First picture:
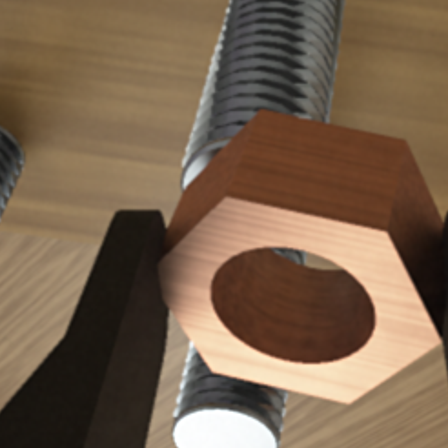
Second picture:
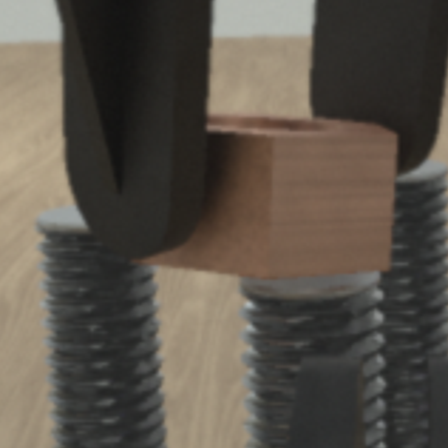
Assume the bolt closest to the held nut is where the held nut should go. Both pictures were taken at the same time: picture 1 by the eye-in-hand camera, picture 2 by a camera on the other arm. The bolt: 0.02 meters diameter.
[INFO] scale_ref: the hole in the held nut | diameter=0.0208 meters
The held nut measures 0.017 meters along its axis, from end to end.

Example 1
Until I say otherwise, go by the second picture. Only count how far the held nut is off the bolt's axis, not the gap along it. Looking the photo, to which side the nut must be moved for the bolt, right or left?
Right
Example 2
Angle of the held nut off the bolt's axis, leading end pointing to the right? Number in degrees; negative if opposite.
-5
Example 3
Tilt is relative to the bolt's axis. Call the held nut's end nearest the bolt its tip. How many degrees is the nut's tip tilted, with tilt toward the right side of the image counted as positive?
-5°
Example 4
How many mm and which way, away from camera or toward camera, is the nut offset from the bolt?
7.7 mm toward the camera.
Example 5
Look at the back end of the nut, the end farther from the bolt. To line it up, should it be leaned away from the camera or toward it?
Toward it
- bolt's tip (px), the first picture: [247, 194]
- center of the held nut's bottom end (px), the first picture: [319, 214]
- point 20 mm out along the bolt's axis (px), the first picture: [225, 303]
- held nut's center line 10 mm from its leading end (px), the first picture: [303, 267]
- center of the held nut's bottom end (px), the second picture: [256, 254]
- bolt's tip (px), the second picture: [309, 273]
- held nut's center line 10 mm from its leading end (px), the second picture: [259, 177]
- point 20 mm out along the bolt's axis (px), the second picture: [304, 125]
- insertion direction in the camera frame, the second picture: [0.02, 0.97, 0.23]
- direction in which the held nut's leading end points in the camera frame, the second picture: [-0.06, 0.98, 0.16]
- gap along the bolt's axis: 4.5 mm
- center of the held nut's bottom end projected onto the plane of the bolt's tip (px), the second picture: [257, 288]
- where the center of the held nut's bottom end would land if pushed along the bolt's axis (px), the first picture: [321, 192]
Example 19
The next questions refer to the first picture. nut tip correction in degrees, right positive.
-6
